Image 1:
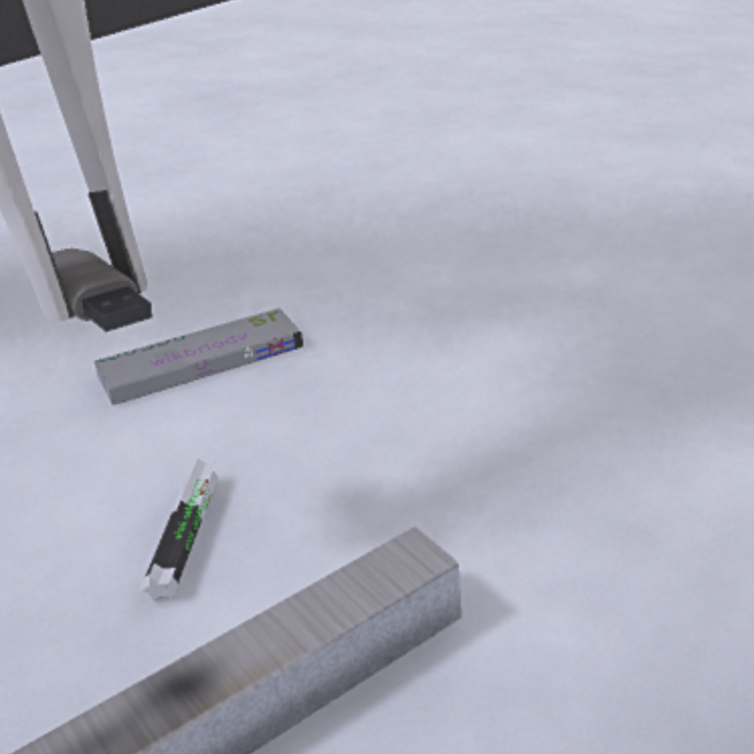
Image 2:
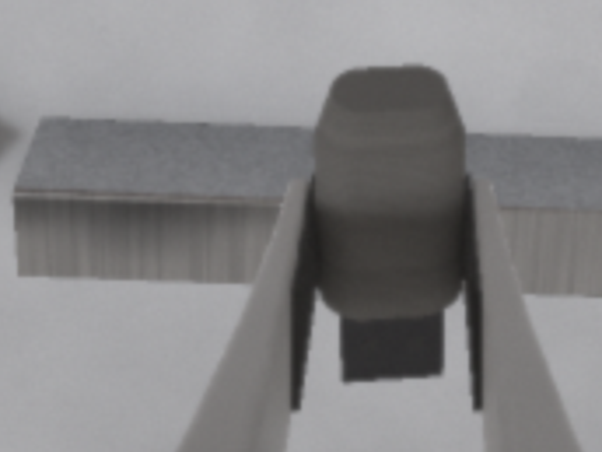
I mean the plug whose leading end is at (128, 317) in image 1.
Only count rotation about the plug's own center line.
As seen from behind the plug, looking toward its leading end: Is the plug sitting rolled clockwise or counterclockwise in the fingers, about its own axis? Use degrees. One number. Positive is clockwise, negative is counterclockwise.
-4

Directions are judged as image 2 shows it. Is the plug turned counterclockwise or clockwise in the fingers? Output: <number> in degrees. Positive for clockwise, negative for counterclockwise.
-4

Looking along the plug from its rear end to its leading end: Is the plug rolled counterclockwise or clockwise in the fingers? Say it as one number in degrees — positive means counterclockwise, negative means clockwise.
4

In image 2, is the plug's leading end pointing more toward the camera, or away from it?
away
